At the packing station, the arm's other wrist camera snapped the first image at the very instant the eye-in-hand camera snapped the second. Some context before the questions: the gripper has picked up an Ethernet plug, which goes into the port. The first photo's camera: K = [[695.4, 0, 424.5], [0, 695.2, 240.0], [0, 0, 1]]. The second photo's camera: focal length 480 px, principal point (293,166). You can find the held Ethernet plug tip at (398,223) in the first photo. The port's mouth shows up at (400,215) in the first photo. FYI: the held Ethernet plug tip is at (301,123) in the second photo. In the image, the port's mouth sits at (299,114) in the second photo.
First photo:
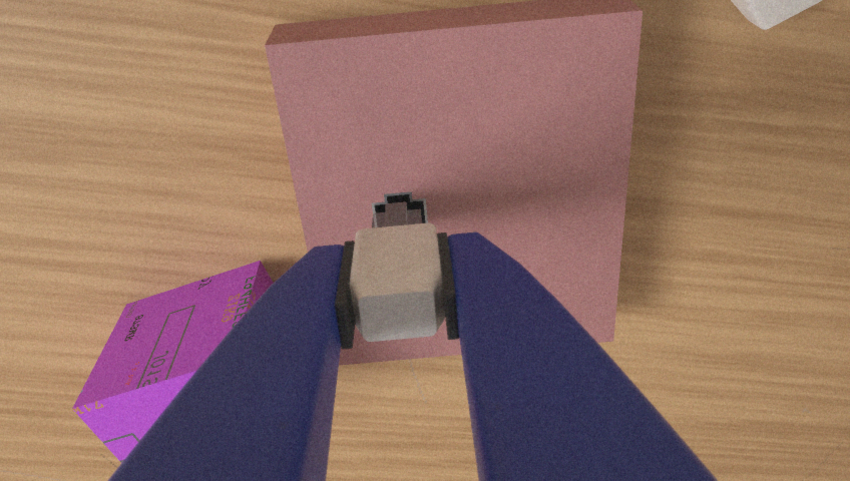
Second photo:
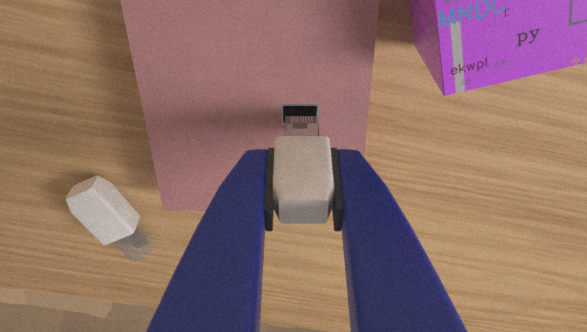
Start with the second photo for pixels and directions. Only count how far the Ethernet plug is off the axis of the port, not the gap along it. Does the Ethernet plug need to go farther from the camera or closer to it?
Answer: Closer to the camera, by 0.8 mm.
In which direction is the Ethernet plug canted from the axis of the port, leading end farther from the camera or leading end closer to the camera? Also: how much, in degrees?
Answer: 7° closer
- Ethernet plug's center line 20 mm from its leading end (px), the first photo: (398,260)
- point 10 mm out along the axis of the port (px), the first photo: (400,236)
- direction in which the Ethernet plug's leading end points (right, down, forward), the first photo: [-0.03, -0.43, 0.90]
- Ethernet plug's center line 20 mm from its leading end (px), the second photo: (302,160)
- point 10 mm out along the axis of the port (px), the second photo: (300,128)
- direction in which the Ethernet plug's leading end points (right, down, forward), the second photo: [0.00, -0.67, 0.75]
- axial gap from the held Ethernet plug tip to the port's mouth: 4.9 mm
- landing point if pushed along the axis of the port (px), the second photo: (301,116)
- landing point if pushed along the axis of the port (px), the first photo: (398,212)
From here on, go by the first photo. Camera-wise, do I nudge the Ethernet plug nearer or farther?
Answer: farther
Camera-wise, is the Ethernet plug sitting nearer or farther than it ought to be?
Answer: nearer
